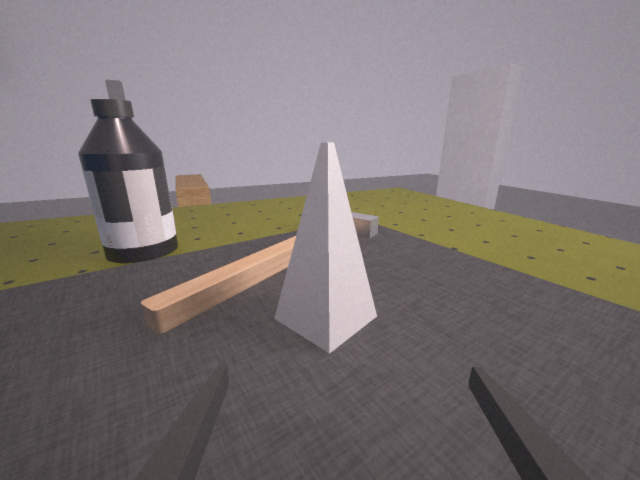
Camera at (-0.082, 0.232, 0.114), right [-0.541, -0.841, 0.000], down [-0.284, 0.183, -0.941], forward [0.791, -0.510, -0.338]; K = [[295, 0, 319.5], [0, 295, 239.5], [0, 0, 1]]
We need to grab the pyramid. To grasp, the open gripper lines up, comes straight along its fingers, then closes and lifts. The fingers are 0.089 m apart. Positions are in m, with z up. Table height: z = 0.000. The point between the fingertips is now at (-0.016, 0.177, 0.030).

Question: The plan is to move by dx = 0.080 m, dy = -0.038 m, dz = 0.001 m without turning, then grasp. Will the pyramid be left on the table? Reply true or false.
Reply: false

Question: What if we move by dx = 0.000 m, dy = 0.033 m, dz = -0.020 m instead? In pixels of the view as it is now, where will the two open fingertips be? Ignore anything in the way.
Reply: (136, 461) and (402, 463)

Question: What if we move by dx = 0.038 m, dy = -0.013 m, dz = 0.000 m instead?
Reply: (231, 313) and (412, 314)

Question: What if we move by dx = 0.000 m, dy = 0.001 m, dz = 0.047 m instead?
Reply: (210, 257) and (494, 258)

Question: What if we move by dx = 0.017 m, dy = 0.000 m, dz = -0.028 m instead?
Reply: (223, 400) and (423, 401)

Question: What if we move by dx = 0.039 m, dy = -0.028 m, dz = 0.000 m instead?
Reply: (259, 304) and (430, 304)

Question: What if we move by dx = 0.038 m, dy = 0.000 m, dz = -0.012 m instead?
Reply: (207, 342) and (390, 343)
